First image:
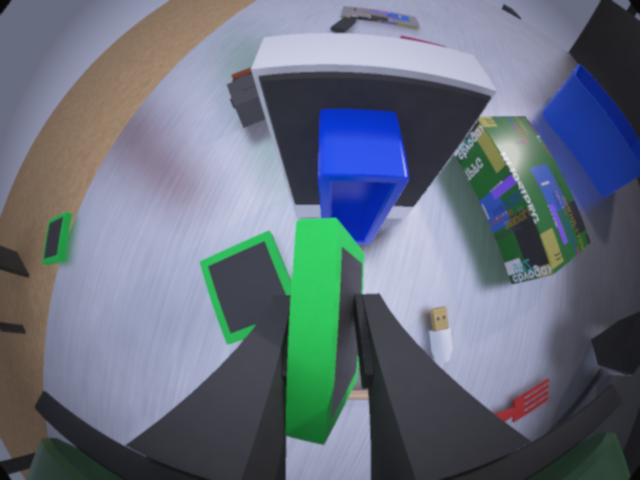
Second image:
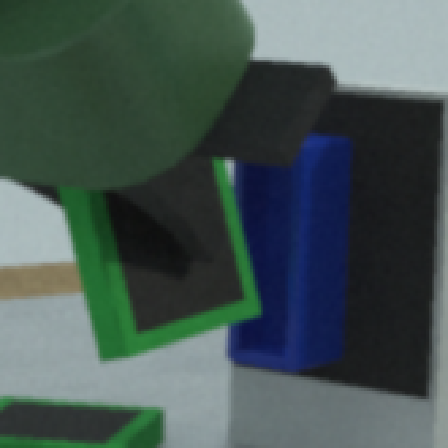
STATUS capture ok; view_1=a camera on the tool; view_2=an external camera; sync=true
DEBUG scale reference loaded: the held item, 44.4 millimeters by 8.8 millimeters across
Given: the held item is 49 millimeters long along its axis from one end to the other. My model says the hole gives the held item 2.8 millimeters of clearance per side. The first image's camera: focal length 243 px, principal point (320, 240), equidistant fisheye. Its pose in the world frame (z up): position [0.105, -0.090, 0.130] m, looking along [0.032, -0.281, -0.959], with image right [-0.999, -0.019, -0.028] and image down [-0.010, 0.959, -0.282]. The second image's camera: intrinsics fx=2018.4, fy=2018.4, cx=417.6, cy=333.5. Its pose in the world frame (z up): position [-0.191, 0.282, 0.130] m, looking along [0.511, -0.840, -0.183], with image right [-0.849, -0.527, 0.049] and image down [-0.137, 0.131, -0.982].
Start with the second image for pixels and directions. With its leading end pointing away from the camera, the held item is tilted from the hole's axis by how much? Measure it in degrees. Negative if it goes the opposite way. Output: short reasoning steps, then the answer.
Leading end at (228, 226)
30 mm back along its center line: (145, 249)
If it were straight, that would be at (149, 237)
The difference has a component of 5.9 px further from the camera
At about 3.35 px/mm, that's 5.9 / 3.35 = 1.8 mm
Its back end leans asin(1.8 / 30) = 3° that way, so its leading end points nearer to the camera
=> -3
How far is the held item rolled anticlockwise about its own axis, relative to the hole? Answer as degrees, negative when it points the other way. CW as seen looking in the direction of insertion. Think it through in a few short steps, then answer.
Across its leading end, its midline runs from (208, 139) to (248, 313)
Matched to the hole, that would run from (226, 138) to (230, 312)
So it's rolled about 15° anticlockwise
=> +15
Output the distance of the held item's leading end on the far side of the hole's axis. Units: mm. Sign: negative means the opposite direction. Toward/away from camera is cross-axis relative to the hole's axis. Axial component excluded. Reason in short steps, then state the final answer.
The second image: leading end at (228, 226), hole at (263, 254)
The first image: leading end at (340, 239), hole at (353, 221)
Let g be the gap along the axis, d the offset away from the second image's camera, and s the offset downward in the second image
s ≈ -7.9 mm
In the second image it looks 7.2 mm out along the axis: 0.6 g + 0.8 d + 0.01 s = 7.2
In the first image it looks 5.2 mm out along the axis: 0.94 g + 0.04 d + 0.35 s = 5.2
Solving: g = 8.4 mm, d = 2.8 mm
=> +2.8
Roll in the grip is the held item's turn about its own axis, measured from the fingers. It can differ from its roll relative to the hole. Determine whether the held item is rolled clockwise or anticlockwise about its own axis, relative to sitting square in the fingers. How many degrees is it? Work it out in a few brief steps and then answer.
Across its leading end, its midline runs from (208, 139) to (248, 313)
Square in the fingers, that would run from (226, 138) to (230, 312)
So it's rolled about 15° anticlockwise
=> anticlockwise, 15 degrees
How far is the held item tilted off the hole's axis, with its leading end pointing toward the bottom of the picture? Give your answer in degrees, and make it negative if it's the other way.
-5
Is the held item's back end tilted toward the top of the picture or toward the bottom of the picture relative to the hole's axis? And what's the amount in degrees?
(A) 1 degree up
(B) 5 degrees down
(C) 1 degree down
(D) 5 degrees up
B
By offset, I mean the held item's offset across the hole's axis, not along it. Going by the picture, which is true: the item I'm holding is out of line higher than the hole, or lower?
higher
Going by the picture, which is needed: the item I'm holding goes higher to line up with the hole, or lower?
lower
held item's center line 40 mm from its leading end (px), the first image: (332, 376)
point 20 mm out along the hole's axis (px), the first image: (354, 282)
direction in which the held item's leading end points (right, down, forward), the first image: [0.05, -0.98, 0.19]
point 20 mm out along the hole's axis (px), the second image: (213, 262)
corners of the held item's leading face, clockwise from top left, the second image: (196, 142), (219, 136), (260, 311), (237, 314)
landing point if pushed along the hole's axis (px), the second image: (249, 223)
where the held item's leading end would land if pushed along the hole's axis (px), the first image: (339, 212)
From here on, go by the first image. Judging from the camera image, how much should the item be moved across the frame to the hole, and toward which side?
4.1 mm toward the right
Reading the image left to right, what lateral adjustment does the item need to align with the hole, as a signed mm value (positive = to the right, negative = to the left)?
+4.1 mm
